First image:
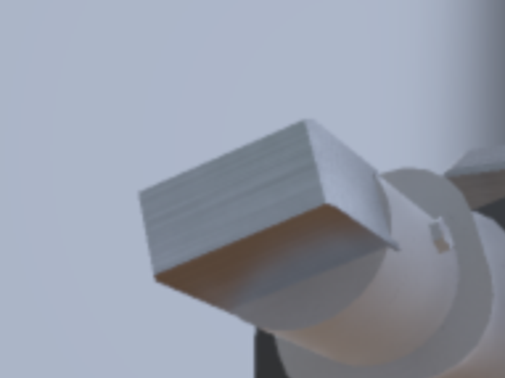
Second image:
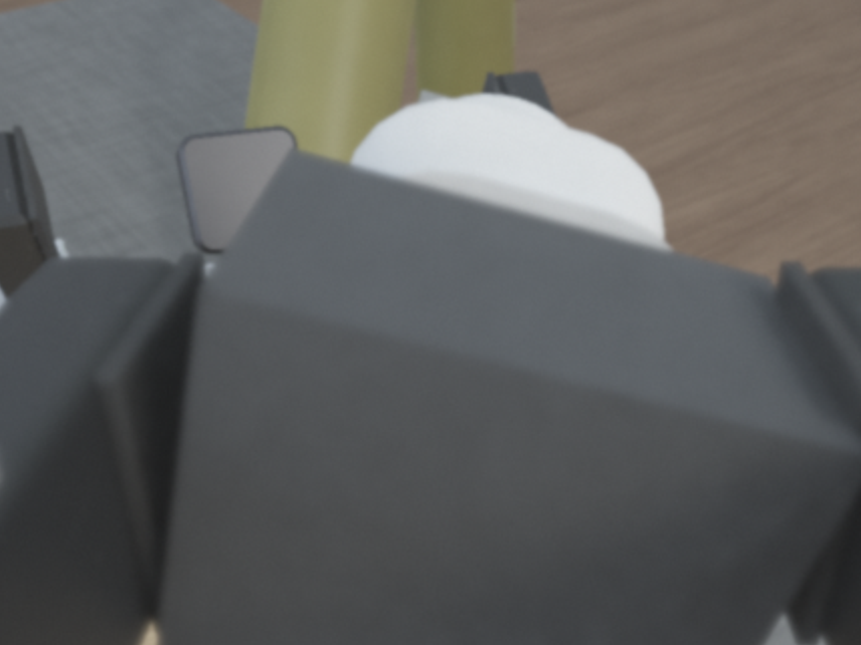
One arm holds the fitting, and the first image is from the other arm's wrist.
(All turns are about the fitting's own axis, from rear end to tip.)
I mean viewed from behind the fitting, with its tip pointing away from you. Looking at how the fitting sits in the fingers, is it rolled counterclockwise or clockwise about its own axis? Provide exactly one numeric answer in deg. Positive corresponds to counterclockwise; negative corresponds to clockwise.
-15
